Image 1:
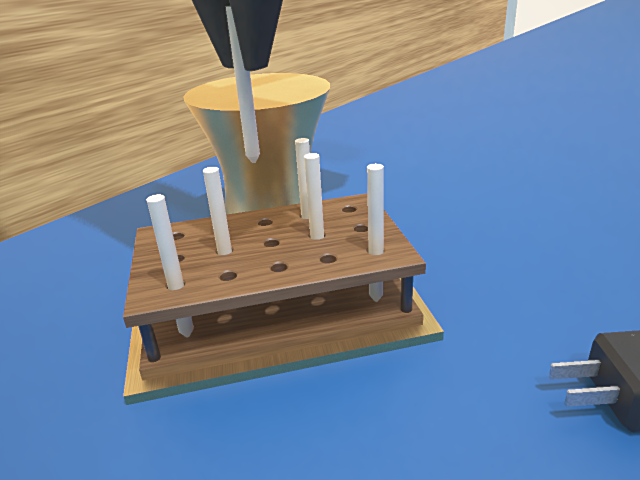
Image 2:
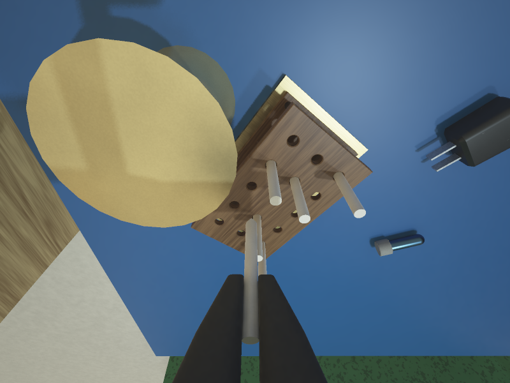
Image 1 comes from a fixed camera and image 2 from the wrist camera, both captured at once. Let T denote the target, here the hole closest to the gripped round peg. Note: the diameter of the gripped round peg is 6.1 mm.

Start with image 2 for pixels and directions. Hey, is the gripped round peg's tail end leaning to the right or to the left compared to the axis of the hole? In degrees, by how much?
0°
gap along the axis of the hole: 30.3 mm
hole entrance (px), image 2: (251, 186)
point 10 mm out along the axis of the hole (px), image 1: (262, 202)
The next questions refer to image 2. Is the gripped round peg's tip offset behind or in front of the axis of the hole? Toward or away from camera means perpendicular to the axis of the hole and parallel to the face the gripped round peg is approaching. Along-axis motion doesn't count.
behind
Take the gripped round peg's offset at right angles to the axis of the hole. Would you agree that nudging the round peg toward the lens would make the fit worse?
No
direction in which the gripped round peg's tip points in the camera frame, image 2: [0.00, -0.58, 0.81]
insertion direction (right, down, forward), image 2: [0.00, -0.58, 0.81]
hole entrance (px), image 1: (265, 221)
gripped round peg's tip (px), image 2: (251, 219)
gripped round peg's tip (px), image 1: (253, 162)
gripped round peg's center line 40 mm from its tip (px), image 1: (241, 67)
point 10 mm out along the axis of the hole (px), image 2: (251, 195)
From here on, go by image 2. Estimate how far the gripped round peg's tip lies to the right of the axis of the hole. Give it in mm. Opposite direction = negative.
0.0
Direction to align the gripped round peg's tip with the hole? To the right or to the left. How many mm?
0.0 mm
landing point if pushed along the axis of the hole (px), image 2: (251, 189)
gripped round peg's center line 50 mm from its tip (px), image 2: (250, 305)
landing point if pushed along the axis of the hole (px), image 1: (261, 223)
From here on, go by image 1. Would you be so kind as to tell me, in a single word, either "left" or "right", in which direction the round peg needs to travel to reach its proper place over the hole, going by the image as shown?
right
